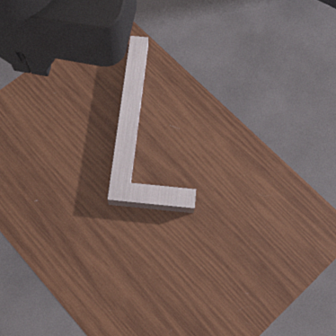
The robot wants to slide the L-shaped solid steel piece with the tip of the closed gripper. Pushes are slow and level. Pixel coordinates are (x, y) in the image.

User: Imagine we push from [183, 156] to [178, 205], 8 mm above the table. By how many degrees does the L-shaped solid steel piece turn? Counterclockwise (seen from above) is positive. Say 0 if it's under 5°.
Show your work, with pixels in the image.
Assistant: In the image, it goes mostly down.
The center of mass is at [137, 136].
The push's line passes right of the center of mass.
Pushing down, right of the center of mass, turns it clockwise.
Answer: -7
